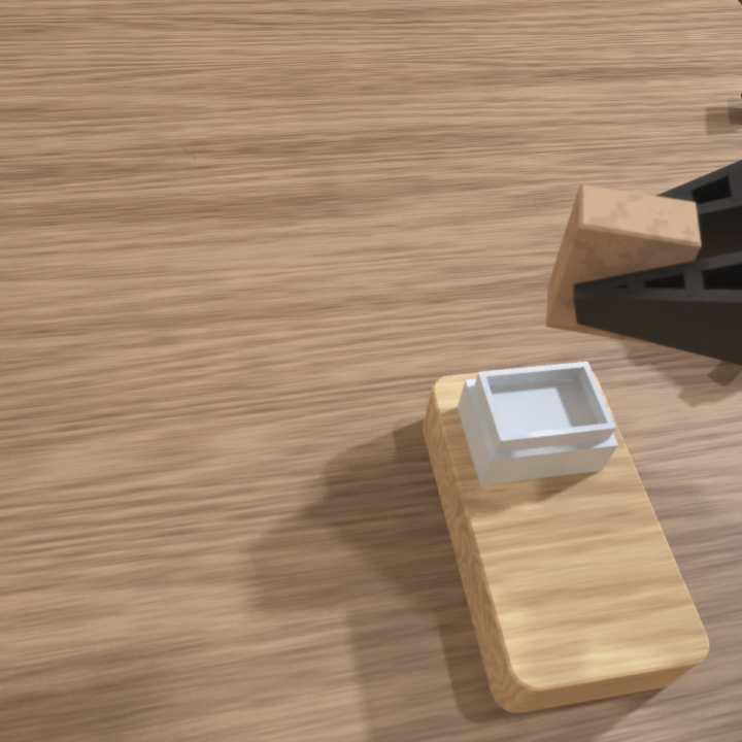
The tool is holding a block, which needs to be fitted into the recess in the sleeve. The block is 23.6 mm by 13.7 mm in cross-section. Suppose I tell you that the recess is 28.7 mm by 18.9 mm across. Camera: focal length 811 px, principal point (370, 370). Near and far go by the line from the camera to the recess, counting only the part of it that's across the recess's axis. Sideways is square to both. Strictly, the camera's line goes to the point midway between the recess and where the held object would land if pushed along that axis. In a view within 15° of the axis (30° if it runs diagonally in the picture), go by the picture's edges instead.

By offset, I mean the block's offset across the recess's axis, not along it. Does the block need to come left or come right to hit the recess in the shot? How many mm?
Left, 2.7 mm
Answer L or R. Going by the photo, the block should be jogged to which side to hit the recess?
L
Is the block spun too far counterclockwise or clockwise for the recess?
Clockwise
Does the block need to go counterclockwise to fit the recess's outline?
Yes
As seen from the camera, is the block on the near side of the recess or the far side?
near
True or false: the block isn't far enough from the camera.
True
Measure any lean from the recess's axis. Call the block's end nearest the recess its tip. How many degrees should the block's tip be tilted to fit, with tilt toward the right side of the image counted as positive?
-3°
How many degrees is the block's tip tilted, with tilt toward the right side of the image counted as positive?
3°
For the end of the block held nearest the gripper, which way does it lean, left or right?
left
